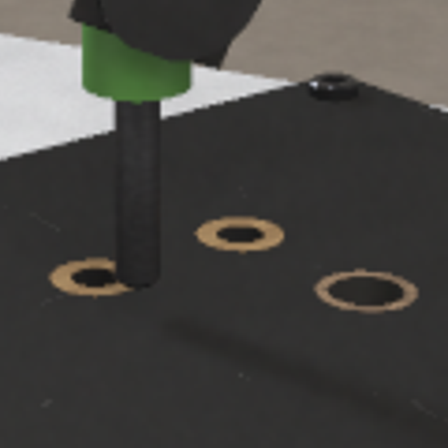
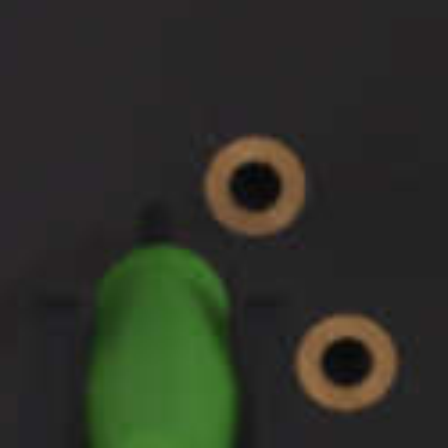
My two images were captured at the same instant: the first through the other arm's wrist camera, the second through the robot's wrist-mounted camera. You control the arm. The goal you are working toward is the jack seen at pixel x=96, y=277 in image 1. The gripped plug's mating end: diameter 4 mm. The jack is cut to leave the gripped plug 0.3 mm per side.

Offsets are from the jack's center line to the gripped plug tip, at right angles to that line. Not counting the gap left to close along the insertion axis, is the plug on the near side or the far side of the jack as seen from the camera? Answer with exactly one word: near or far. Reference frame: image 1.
near
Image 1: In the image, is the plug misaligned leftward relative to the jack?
No
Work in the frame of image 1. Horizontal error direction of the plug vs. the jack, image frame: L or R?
R
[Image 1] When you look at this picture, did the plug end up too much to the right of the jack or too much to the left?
right
